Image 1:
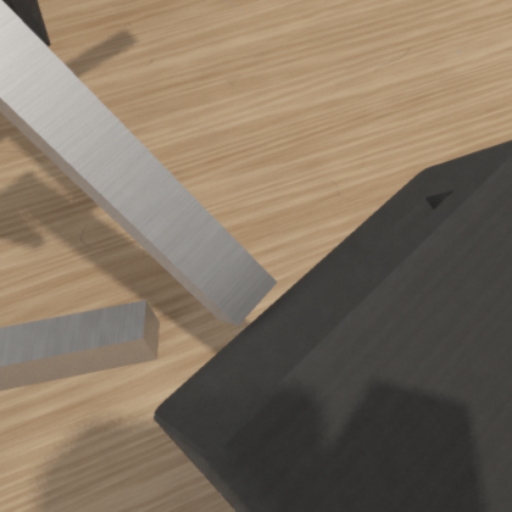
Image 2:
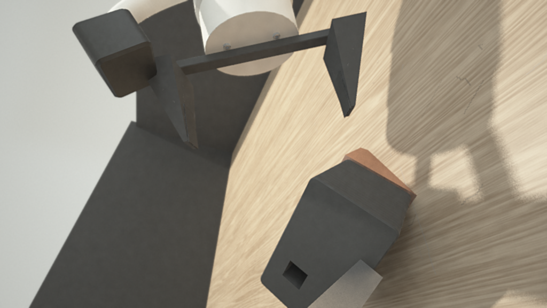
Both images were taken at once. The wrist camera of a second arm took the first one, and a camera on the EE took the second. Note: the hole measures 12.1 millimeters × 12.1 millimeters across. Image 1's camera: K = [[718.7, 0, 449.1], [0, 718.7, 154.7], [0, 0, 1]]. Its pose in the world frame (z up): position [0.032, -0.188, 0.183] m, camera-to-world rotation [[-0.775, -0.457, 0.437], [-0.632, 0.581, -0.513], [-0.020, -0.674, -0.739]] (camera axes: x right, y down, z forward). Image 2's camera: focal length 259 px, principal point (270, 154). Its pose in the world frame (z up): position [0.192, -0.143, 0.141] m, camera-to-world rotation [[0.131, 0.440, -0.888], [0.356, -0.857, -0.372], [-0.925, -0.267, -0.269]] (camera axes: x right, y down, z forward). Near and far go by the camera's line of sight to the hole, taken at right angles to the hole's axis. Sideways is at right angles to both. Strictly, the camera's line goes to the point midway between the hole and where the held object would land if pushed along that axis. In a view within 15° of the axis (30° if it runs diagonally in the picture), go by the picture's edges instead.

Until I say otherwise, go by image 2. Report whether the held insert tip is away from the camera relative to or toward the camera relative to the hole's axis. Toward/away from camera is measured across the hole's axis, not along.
toward

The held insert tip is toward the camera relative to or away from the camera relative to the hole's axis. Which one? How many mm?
31 mm toward
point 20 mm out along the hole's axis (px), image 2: (276, 296)
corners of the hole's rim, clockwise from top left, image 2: (290, 260), (308, 275), (299, 289), (282, 274)
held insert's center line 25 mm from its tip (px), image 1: (161, 216)
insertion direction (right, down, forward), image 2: [0.54, -0.14, 0.83]
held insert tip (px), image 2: (364, 277)
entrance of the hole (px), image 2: (294, 275)
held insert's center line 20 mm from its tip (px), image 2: (349, 294)
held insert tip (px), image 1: (247, 301)
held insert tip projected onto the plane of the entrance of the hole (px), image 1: (260, 316)
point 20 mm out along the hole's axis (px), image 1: (358, 131)

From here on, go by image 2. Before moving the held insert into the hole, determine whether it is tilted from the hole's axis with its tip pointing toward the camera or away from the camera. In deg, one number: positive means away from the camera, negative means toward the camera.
+7
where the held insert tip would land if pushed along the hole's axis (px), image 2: (366, 272)
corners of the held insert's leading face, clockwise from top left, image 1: (256, 278), (277, 282), (238, 326), (218, 319)

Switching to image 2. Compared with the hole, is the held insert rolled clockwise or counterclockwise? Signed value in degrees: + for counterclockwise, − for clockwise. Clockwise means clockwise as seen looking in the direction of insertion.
0

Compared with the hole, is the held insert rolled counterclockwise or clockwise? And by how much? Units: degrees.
0°
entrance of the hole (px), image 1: (419, 212)

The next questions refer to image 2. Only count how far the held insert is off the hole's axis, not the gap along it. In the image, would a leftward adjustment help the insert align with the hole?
Yes

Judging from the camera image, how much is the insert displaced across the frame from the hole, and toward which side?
27 mm toward the right

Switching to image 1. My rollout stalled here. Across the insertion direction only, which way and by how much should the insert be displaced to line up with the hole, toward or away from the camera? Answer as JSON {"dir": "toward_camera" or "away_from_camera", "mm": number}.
{"dir": "toward_camera", "mm": 17}

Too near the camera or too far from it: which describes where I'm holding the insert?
Too far from it.
